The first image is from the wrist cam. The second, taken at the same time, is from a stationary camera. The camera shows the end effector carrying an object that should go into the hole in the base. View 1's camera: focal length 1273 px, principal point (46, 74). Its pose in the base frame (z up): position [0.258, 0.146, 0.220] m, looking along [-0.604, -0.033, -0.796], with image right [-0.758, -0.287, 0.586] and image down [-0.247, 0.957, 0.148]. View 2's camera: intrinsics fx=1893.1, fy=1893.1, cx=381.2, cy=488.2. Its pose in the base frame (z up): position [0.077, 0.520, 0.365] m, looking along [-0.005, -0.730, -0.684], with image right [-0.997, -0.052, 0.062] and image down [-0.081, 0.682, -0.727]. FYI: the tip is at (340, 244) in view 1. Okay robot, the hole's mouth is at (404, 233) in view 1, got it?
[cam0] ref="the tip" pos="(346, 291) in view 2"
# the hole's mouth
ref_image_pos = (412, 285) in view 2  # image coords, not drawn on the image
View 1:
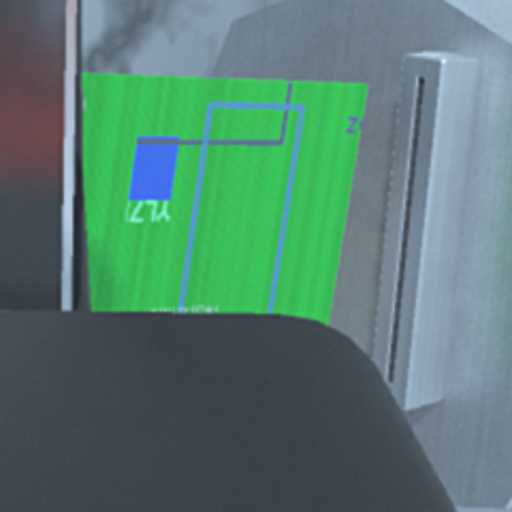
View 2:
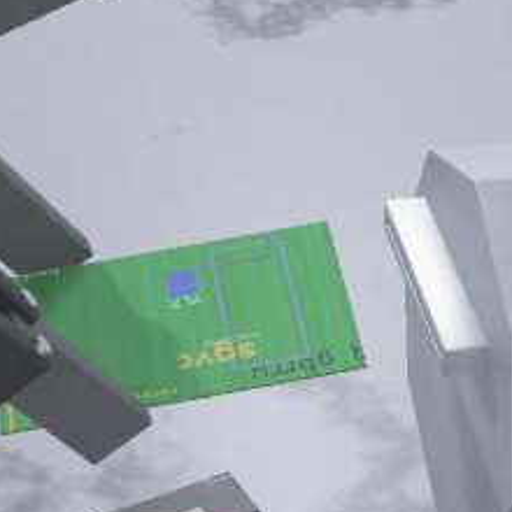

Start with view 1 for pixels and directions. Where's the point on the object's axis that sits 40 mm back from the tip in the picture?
(134, 252)
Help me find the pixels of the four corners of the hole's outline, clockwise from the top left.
(417, 83), (423, 84), (392, 379), (386, 376)
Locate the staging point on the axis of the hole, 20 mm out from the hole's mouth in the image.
(325, 246)
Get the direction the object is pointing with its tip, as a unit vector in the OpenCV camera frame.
[0.88, 0.03, 0.47]
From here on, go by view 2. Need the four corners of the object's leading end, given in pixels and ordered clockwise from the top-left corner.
(328, 223), (366, 361), (366, 363), (328, 226)
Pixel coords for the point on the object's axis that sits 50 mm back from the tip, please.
(143, 328)
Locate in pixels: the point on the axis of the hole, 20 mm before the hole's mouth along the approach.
(332, 292)
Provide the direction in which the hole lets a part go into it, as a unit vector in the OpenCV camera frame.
[0.97, -0.11, 0.21]
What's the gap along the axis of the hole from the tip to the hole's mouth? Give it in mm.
17 mm
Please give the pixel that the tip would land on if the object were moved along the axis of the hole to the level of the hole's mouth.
(412, 285)
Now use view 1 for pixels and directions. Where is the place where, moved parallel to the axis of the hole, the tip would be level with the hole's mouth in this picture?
(404, 234)
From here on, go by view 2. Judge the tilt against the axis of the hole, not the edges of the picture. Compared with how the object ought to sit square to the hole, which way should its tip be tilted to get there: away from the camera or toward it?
Away from the camera
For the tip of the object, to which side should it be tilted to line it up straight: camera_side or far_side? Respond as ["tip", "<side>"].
["tip", "far_side"]
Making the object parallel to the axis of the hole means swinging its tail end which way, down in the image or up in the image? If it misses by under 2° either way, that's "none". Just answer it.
Up
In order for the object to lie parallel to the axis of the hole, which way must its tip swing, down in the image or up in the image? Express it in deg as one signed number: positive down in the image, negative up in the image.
4.9
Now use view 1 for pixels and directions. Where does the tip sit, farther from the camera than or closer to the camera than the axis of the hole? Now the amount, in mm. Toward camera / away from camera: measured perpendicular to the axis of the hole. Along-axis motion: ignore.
0 mm
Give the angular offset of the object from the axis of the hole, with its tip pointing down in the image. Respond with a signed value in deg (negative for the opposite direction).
5.3
